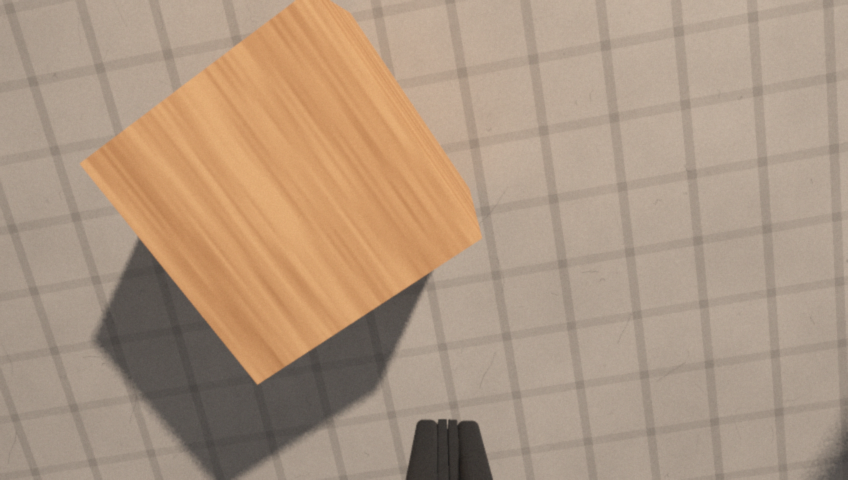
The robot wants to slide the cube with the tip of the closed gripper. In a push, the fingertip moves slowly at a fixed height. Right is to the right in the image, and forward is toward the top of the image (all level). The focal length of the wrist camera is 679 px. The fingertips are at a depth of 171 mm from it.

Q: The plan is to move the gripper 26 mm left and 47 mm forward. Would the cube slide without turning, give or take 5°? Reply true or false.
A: true

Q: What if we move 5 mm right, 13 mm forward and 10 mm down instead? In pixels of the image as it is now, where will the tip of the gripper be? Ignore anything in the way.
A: [467, 370]

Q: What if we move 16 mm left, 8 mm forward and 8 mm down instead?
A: [387, 391]

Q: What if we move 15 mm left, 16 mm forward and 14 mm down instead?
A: [390, 352]
